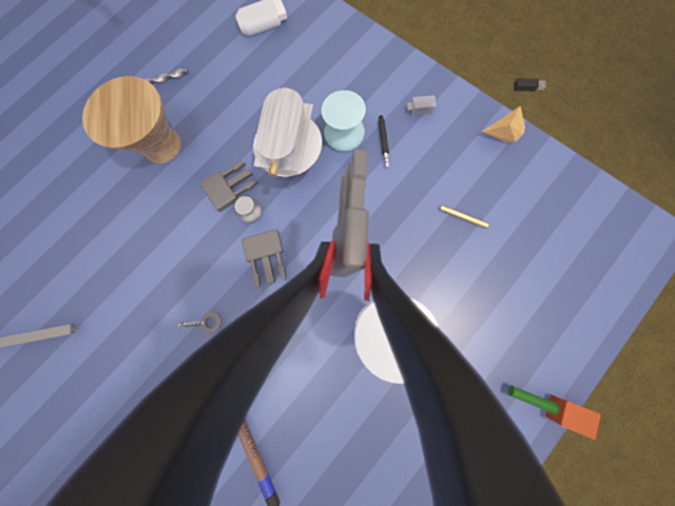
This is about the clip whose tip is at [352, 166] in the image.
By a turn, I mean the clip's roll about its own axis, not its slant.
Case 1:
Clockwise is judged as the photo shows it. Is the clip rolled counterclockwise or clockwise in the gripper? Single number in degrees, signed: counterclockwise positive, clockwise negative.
-14.3
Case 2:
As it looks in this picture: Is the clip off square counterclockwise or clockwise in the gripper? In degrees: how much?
14.3° clockwise
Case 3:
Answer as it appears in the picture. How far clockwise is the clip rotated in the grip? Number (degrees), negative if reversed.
14.3
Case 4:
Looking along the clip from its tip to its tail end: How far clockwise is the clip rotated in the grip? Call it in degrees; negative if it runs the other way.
-14.3
